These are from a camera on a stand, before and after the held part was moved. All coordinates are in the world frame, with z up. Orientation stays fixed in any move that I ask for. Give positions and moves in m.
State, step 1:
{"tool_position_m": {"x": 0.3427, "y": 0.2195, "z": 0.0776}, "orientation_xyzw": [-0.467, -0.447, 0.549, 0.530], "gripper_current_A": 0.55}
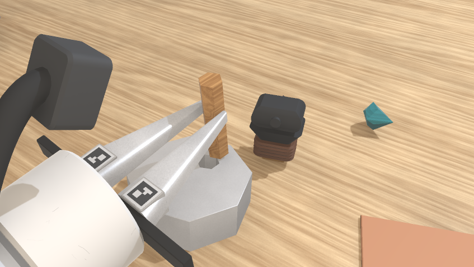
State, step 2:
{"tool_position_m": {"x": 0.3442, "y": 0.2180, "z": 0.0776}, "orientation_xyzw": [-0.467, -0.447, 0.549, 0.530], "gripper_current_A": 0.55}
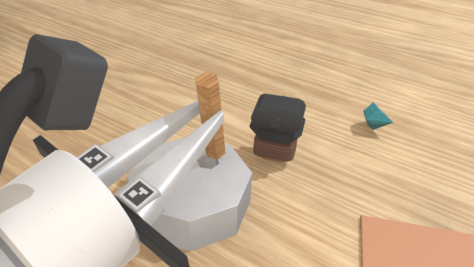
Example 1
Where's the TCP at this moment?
{"x": 0.3442, "y": 0.2180, "z": 0.0776}

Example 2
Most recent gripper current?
0.55 A

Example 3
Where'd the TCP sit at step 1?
{"x": 0.3427, "y": 0.2195, "z": 0.0776}
